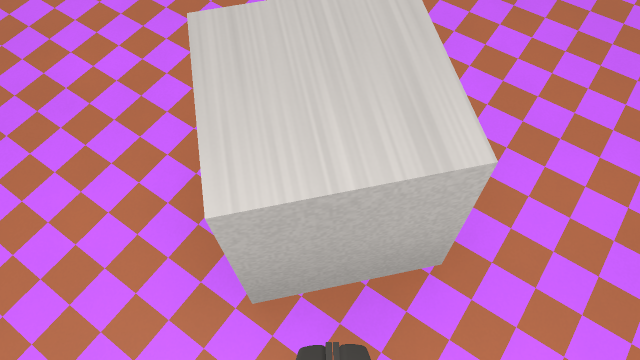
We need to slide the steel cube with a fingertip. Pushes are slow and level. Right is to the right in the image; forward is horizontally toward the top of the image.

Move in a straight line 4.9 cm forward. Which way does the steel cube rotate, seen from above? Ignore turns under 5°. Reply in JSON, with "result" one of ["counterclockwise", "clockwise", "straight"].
{"result": "straight"}

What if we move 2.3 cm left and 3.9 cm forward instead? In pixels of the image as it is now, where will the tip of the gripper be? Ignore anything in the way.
(247, 208)
